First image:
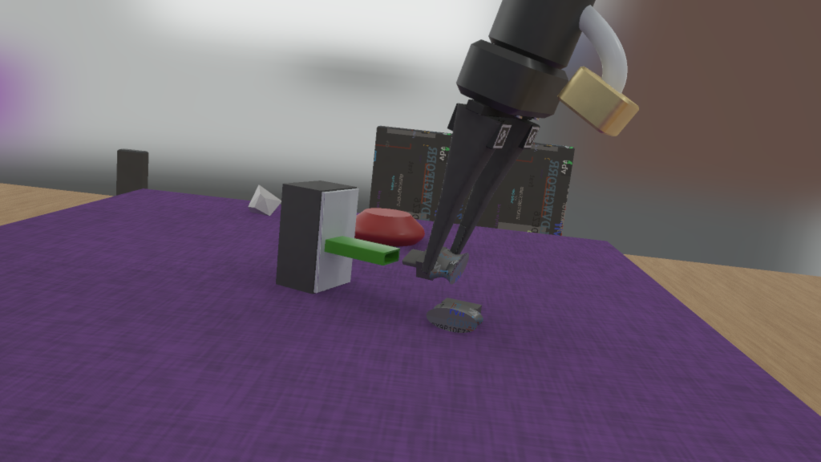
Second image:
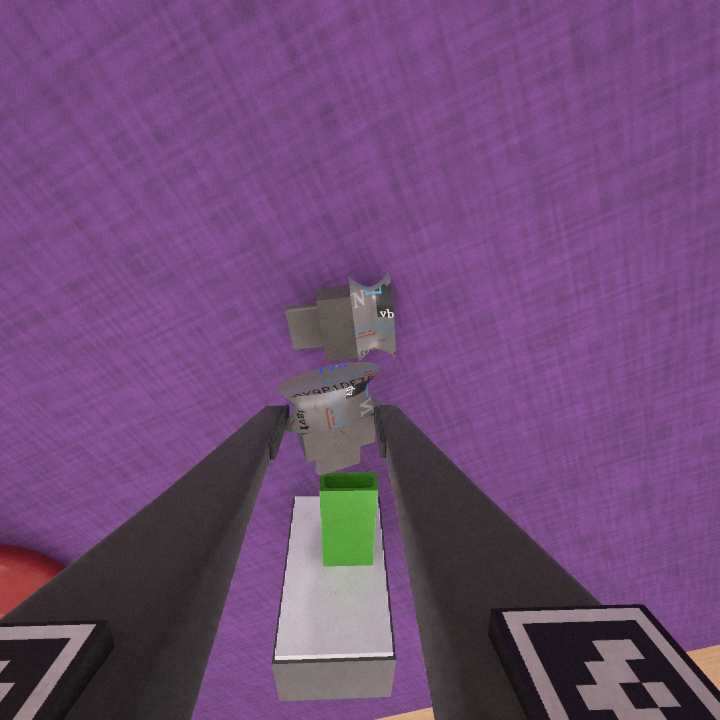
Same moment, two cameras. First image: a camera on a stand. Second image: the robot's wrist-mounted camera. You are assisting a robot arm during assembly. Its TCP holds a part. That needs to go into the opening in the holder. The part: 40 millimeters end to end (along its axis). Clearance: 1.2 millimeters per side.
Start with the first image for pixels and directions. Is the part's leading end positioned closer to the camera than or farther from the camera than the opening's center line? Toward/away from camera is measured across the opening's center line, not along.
Farther
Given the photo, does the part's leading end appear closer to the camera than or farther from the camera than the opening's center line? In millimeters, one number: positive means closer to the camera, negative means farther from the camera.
-3.4
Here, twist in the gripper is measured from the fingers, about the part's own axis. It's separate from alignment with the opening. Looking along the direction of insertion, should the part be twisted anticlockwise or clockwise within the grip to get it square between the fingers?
clockwise
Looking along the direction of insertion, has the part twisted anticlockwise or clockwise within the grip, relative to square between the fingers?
anticlockwise
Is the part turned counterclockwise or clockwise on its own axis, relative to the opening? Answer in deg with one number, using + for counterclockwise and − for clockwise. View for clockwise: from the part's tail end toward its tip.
+19
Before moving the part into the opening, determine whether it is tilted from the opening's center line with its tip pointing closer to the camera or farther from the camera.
Closer
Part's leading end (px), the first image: (407, 256)
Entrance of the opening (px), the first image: (391, 256)
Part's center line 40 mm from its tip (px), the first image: (459, 268)
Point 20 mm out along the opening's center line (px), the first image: (416, 262)
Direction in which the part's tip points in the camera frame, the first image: [-0.90, -0.18, 0.39]
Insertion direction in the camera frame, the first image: [-0.87, -0.18, 0.45]
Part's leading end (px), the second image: (338, 465)
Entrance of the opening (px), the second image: (348, 481)
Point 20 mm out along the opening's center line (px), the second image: (349, 444)
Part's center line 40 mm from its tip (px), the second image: (329, 378)
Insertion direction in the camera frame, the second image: [-0.02, 0.85, 0.52]
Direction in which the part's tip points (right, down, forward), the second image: [0.04, 0.86, 0.51]
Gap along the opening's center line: 10.7 mm
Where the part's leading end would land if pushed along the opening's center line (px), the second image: (338, 485)
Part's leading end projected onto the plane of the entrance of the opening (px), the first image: (394, 253)
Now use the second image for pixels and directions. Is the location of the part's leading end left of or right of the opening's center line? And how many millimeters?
Left, 3.9 mm
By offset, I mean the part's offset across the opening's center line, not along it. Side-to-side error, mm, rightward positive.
-3.9 mm
